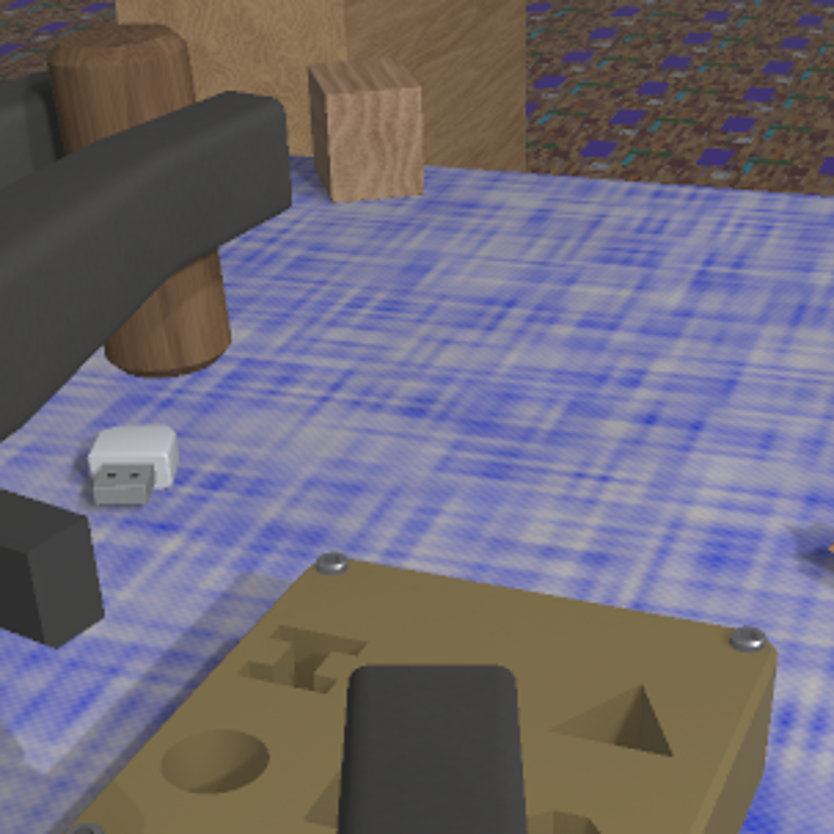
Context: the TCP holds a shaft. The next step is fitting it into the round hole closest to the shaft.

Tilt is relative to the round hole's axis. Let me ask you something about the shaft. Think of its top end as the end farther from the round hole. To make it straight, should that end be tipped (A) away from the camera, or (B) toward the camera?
B
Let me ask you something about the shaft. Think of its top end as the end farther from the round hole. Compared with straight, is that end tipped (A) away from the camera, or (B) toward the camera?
A
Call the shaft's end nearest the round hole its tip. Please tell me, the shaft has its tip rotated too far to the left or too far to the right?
Too far to the right.
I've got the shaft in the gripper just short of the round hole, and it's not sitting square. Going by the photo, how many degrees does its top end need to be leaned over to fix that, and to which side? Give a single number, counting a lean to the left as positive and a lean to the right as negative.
-2°
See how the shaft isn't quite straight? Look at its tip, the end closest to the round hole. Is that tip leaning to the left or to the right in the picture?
Right
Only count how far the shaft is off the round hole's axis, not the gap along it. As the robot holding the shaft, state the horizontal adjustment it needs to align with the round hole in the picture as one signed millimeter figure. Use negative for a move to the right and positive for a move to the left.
+1.3 mm
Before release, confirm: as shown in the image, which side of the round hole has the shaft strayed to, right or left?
Right
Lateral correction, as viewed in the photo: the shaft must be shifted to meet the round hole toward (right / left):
Left
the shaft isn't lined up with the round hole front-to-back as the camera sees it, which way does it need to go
forward, toward the camera
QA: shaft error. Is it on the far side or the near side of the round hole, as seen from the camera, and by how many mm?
Far side, 1.4 mm
